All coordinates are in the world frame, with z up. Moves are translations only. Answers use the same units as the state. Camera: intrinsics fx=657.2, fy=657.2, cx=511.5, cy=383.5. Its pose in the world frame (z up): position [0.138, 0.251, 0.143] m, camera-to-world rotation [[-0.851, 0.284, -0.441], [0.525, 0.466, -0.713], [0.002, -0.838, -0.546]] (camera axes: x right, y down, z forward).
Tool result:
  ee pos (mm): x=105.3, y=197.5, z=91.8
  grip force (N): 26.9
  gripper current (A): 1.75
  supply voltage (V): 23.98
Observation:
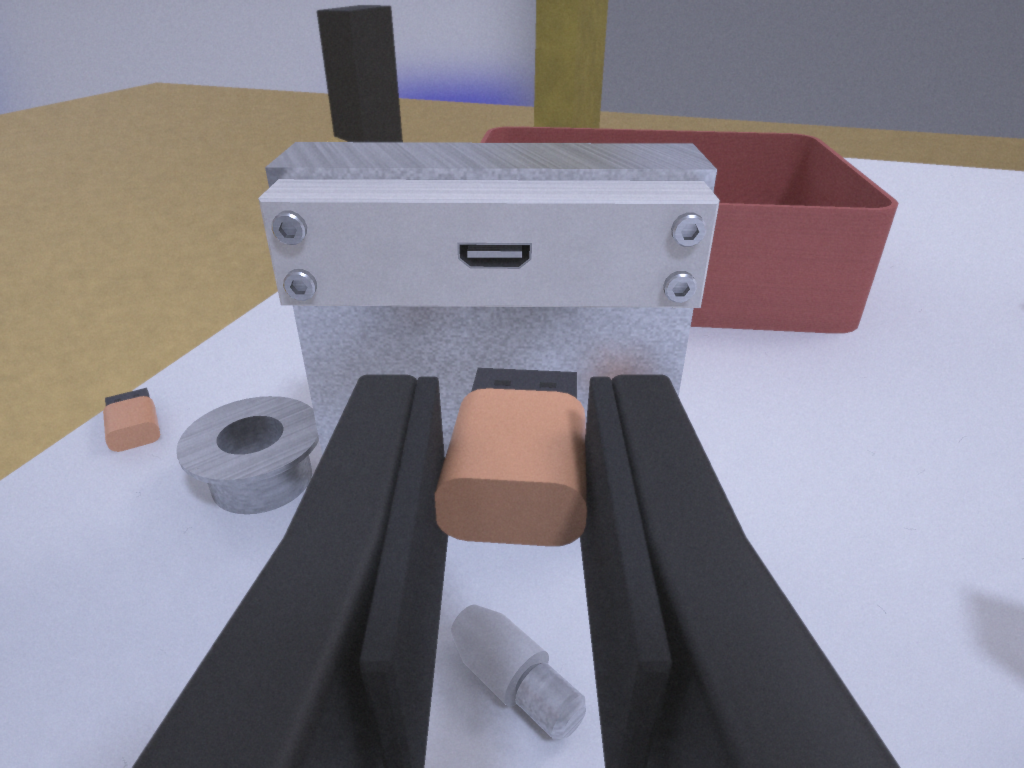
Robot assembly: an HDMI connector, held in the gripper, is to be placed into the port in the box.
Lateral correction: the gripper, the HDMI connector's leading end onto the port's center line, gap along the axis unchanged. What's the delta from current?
x=5.1, y=-3.2, z=-0.2

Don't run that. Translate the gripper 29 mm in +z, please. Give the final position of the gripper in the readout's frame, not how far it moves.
x=105.3, y=197.5, z=120.8
